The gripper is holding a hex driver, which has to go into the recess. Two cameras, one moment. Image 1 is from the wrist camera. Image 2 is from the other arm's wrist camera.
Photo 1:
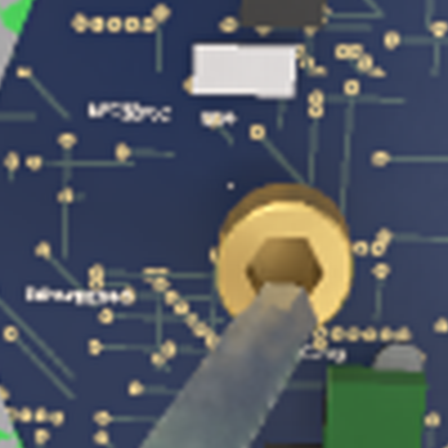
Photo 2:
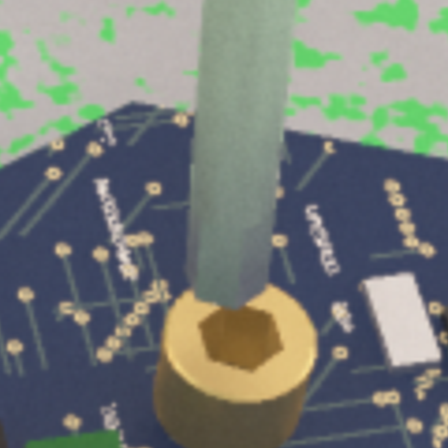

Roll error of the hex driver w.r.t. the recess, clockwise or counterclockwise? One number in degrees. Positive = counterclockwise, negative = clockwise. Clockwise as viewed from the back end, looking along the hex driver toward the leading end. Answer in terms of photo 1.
-1
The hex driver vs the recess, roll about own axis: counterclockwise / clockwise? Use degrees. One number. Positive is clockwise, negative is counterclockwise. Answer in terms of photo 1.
+1
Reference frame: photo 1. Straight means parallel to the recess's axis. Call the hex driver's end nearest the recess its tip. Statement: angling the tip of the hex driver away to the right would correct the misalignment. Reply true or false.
false
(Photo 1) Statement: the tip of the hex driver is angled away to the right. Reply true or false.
true
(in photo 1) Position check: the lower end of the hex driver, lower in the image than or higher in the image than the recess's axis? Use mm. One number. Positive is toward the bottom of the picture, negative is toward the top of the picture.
+2.4
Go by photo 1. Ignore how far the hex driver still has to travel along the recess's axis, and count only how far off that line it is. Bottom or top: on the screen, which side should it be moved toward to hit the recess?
top
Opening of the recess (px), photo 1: [284, 272]
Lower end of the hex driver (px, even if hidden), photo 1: [282, 315]
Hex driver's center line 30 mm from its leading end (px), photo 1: [223, 405]
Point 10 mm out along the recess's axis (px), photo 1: [285, 297]
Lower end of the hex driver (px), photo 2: [225, 285]
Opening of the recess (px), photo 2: [240, 336]
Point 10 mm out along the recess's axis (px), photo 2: [254, 269]
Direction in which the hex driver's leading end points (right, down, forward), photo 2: [-0.01, 0.64, 0.76]
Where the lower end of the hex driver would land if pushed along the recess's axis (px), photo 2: [215, 338]
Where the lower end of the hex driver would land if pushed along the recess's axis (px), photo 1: [281, 295]
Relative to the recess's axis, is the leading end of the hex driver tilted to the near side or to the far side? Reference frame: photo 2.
Near side
